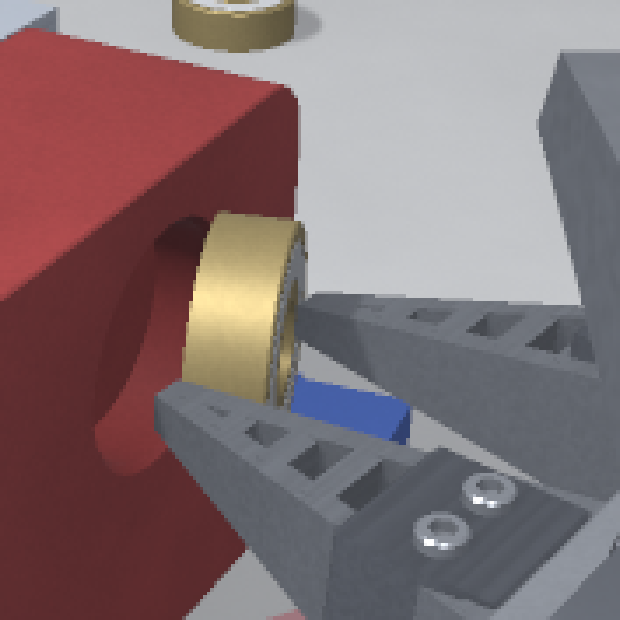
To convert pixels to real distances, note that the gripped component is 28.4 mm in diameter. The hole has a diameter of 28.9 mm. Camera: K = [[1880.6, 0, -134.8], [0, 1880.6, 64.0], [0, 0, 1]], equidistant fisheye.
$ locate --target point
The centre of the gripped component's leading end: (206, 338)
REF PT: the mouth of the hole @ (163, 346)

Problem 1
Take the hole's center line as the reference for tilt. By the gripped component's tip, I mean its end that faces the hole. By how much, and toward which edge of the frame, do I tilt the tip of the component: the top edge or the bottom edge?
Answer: 10° toward the top edge
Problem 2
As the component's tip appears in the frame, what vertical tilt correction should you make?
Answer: Tip tilted up
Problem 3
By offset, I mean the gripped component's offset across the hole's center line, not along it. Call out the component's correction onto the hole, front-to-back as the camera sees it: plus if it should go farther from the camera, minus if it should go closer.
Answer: +1.5 mm
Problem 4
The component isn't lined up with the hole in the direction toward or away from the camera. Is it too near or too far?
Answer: Too near
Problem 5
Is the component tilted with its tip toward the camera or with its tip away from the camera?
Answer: It's tilted 14° with its tip toward the camera.
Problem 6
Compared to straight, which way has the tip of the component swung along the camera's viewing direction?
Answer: Toward the camera
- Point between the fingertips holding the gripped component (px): (239, 357)
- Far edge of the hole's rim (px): (209, 360)
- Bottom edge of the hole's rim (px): (124, 467)
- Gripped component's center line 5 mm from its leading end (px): (250, 344)
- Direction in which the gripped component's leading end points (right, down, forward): [-0.93, -0.09, 0.34]
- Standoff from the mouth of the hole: 5.5 mm
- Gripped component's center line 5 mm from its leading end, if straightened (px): (246, 350)
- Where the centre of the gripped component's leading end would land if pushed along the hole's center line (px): (164, 325)
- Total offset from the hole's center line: 2.8 mm
